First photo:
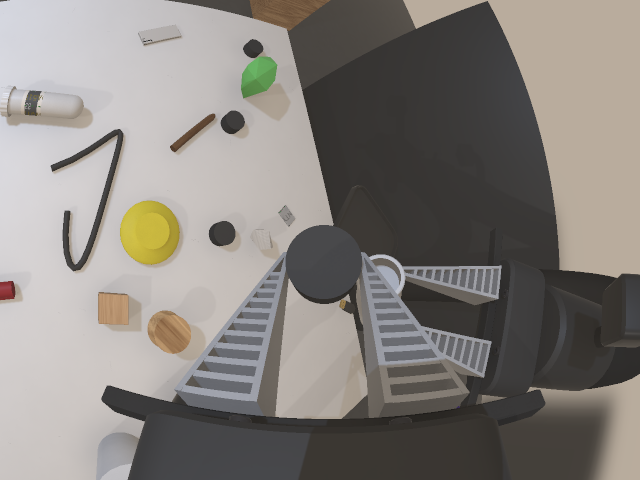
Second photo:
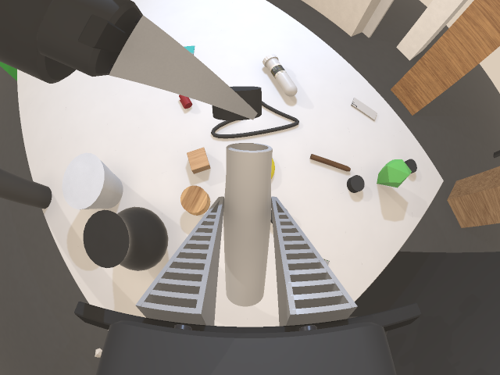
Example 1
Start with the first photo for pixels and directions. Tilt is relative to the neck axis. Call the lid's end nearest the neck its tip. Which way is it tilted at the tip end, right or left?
left

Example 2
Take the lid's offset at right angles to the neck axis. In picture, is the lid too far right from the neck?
No

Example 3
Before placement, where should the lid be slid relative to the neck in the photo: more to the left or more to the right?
It should be slid more to the right.

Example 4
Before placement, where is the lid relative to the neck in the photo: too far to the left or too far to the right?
It's too far to the left.

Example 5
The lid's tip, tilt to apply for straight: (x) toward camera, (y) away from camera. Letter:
x
